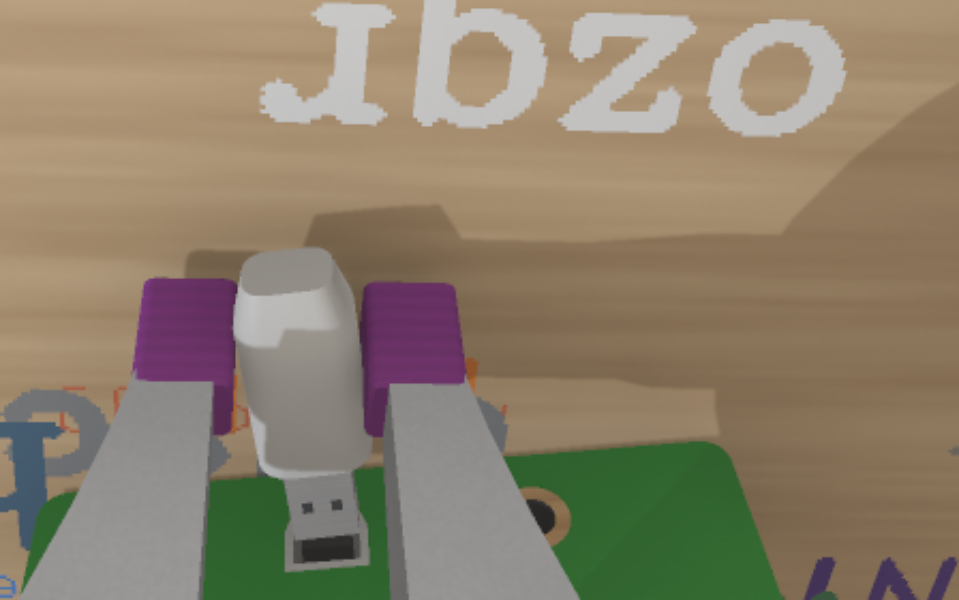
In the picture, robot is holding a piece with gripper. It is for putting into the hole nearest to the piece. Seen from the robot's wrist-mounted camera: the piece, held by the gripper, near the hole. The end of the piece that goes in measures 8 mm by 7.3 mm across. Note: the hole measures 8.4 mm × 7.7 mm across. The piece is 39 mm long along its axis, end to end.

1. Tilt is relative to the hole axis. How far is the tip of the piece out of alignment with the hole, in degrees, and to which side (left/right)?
2 degrees, right
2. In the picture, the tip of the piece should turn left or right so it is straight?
left
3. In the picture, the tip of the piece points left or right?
right
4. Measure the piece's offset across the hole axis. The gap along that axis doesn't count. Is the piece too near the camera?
No
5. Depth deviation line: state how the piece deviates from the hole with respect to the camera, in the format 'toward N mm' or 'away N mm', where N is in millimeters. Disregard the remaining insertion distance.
away 0.6 mm
